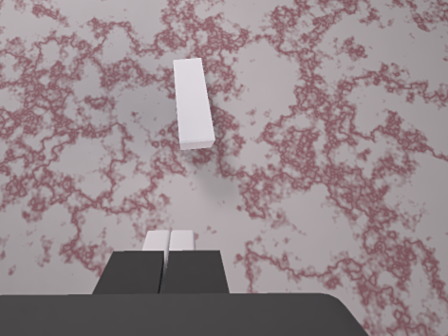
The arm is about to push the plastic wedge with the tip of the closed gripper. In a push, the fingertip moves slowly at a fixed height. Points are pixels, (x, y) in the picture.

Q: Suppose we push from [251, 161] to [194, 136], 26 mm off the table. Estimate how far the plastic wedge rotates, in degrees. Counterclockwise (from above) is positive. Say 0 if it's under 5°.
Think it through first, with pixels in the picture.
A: In the picture, it goes mostly left.
The center of mass is at [192, 111].
The push's line passes below the center of mass.
Pushing left, below the center of mass, turns it clockwise.
Answer: -29
